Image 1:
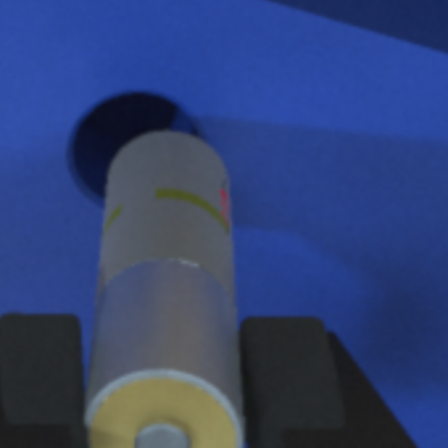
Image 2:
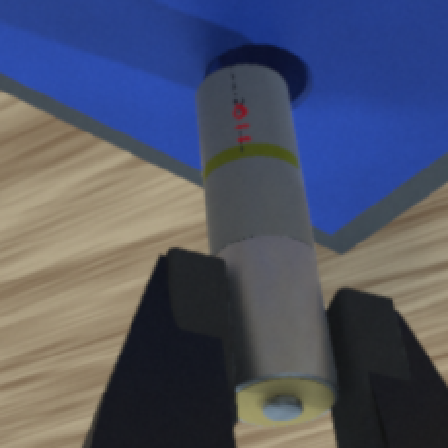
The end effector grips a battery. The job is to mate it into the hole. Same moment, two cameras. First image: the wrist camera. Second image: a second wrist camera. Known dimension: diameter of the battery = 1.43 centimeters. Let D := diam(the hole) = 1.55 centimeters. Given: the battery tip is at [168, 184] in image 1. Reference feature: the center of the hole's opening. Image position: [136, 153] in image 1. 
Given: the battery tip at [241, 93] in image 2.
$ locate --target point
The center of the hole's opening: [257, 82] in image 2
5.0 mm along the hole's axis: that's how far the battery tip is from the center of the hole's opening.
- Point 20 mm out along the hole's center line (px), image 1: [153, 236]
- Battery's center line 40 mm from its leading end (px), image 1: [164, 376]
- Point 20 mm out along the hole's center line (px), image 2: [258, 181]
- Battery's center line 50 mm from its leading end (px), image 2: [282, 403]
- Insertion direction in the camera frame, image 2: [0.08, -0.69, 0.72]
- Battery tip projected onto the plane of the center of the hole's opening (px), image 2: [241, 70]
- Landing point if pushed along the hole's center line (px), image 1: [163, 164]

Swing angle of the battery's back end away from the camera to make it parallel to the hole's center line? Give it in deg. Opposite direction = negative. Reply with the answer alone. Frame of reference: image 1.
3

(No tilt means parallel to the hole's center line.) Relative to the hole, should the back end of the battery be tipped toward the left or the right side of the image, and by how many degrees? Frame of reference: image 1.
Toward the right side, 6 degrees

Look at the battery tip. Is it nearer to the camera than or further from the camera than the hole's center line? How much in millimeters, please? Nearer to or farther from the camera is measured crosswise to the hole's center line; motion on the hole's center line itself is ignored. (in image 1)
Further, 2 mm

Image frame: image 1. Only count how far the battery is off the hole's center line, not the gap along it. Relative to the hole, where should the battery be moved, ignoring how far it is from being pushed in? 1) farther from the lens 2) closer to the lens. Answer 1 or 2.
2

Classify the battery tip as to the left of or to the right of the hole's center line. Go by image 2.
Left
